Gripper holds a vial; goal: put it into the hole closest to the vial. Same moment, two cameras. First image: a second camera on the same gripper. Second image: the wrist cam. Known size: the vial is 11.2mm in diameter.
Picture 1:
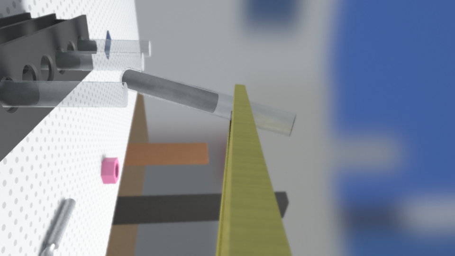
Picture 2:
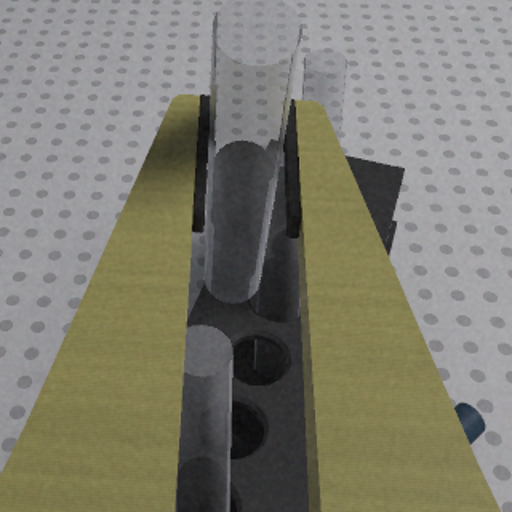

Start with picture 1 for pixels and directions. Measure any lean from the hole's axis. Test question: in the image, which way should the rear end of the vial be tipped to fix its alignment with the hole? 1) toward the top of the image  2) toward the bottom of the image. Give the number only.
1
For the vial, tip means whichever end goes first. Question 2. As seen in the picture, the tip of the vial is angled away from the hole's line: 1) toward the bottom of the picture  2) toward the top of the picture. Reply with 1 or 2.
2
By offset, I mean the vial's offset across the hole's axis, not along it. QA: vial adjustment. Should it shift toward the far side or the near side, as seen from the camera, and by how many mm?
Near side, 2 mm
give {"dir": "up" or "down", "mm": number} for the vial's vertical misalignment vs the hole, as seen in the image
{"dir": "up", "mm": 2}
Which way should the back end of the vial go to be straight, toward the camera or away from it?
Away from the camera, by 18°.
